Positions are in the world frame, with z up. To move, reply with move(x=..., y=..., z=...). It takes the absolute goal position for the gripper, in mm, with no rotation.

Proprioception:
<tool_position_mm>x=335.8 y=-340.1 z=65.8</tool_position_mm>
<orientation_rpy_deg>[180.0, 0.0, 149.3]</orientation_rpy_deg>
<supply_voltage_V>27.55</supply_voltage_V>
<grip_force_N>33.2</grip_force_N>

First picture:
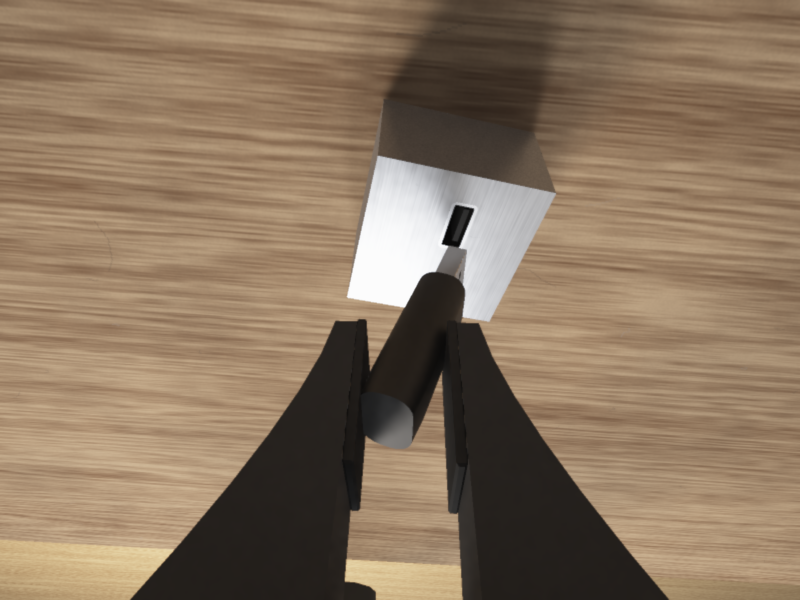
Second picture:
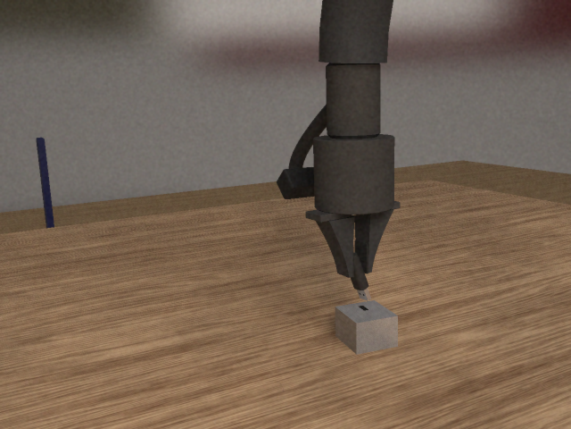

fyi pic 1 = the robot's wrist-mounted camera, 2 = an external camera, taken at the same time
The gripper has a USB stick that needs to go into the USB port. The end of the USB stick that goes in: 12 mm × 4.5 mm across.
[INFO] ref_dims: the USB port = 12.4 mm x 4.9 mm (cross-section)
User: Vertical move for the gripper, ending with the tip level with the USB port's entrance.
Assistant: move(x=335.8, y=-340.1, z=55.2)
